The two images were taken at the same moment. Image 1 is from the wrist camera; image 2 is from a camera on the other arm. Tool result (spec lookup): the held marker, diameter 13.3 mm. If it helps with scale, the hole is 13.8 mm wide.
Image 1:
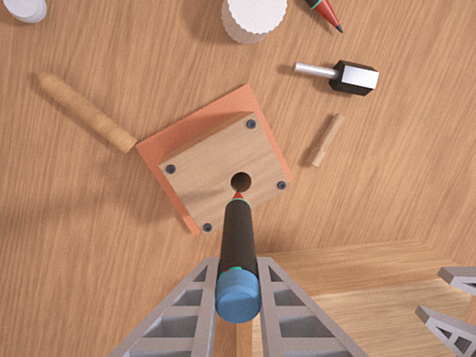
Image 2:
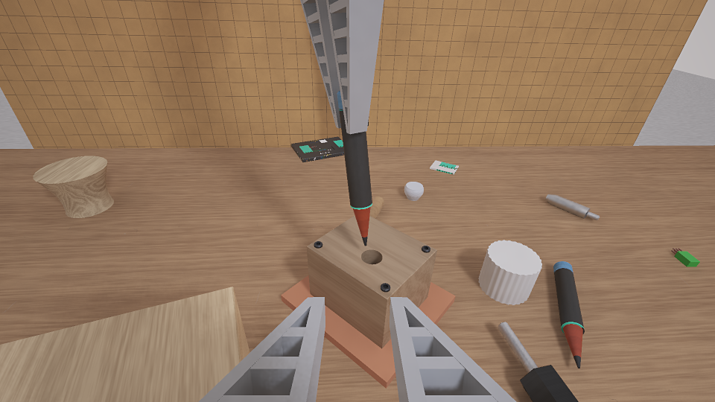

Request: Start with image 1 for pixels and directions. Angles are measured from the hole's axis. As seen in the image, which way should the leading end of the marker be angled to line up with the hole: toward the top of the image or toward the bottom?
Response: bottom
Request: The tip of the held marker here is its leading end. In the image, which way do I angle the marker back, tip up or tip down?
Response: Tip down
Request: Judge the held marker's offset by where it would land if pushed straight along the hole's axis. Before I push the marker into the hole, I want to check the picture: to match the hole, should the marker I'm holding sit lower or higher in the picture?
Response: higher
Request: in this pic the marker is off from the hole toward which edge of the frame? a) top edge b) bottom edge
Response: b
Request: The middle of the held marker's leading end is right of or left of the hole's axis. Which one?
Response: left
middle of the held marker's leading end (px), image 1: [238, 190]
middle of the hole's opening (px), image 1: [241, 182]
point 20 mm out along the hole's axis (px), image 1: [247, 191]
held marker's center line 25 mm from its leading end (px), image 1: [238, 207]
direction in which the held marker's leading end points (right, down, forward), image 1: [0.00, -0.31, 0.95]
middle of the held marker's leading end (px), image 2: [365, 245]
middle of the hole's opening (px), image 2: [371, 256]
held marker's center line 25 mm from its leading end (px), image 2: [361, 210]
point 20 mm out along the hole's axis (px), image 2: [373, 232]
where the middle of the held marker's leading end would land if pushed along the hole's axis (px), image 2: [365, 254]
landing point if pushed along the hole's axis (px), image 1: [235, 187]
